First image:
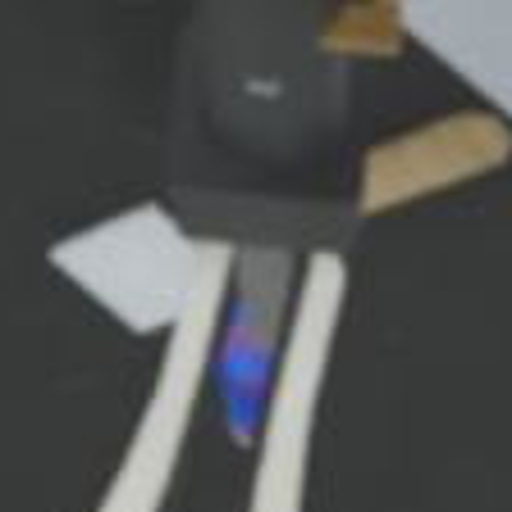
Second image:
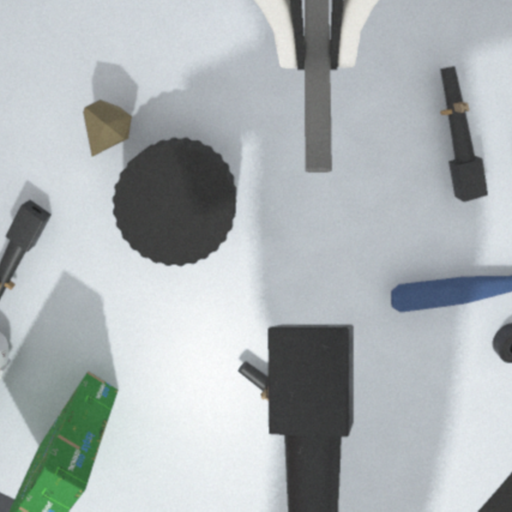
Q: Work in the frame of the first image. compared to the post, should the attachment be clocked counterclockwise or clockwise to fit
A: clockwise
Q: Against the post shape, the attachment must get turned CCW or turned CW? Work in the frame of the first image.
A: CW
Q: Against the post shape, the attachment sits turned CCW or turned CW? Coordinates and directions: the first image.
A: CCW
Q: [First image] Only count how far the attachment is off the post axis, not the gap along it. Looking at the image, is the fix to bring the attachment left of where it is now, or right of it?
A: The fix is to bring it left.
